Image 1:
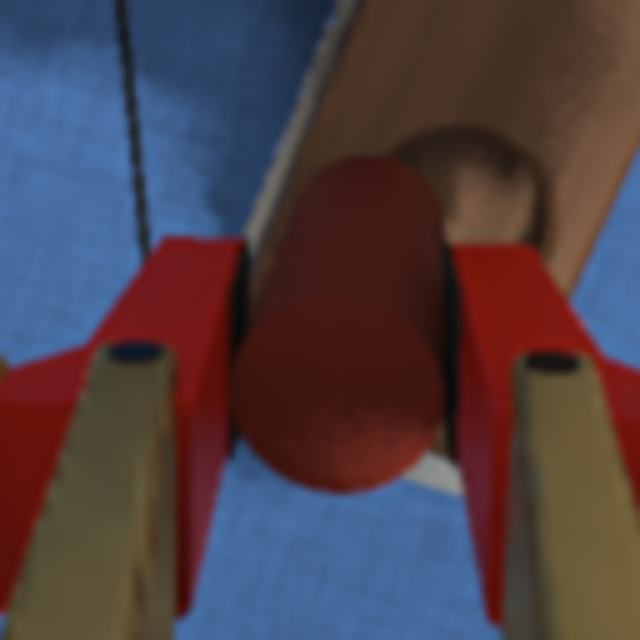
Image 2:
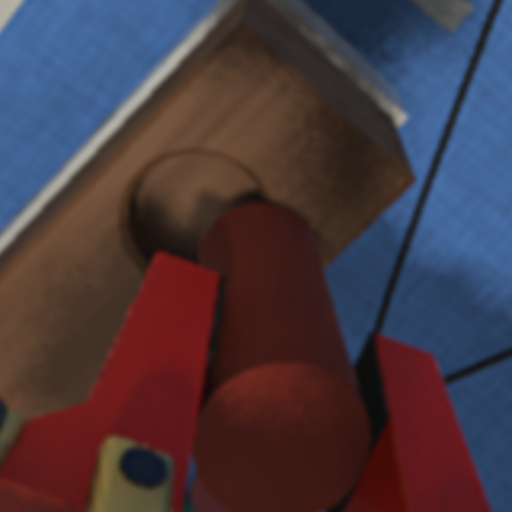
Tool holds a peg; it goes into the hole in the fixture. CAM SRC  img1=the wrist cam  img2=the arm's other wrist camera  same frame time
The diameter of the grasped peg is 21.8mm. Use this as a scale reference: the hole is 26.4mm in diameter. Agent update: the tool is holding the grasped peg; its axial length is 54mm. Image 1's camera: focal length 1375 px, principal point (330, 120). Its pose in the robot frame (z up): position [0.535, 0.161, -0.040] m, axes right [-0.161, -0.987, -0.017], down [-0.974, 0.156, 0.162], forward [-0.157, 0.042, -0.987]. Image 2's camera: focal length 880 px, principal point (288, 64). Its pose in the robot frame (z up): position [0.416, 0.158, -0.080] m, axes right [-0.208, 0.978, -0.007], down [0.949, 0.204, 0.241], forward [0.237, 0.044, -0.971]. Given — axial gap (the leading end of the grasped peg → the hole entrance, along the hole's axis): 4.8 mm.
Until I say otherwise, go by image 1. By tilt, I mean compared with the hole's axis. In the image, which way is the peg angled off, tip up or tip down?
Tip up

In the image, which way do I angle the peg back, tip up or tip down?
Tip down

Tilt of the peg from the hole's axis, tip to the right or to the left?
right

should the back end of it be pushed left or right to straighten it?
right

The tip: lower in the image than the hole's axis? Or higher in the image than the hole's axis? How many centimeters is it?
0.04 cm higher
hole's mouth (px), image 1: (456, 224)
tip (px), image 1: (368, 229)
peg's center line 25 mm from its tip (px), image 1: (355, 293)
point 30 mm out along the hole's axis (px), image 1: (474, 283)
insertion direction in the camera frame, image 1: [0.02, -0.16, 0.99]
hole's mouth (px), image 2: (196, 223)
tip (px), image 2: (258, 259)
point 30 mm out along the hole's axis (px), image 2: (175, 304)
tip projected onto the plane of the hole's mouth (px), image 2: (259, 247)
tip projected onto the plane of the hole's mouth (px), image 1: (367, 221)
